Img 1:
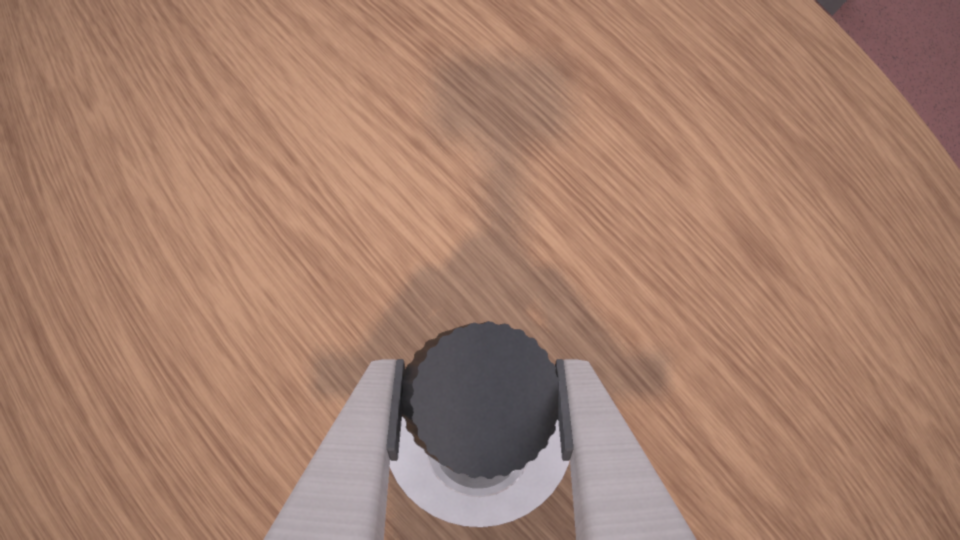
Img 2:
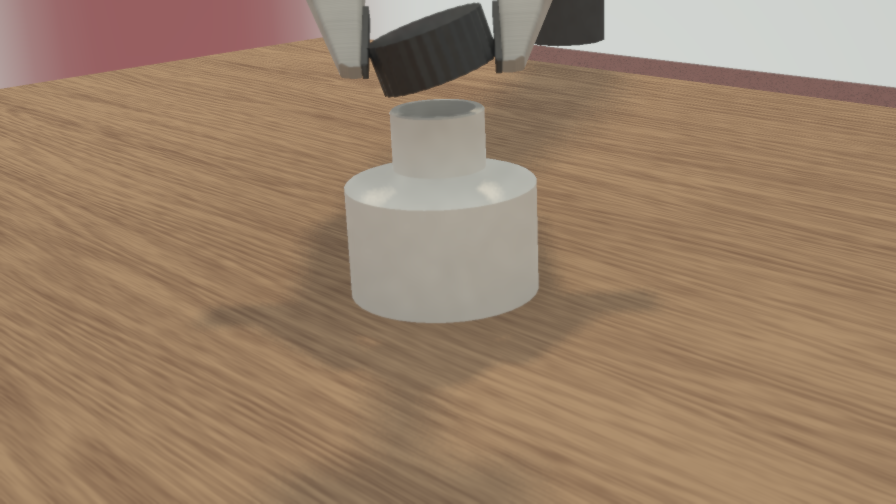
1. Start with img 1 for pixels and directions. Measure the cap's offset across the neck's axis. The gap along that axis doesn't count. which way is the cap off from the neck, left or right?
left

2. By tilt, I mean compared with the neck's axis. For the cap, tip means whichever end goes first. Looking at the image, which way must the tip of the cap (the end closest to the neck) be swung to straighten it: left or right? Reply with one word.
right

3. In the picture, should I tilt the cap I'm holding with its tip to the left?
No

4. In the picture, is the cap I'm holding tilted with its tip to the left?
Yes

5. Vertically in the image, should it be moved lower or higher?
Lower
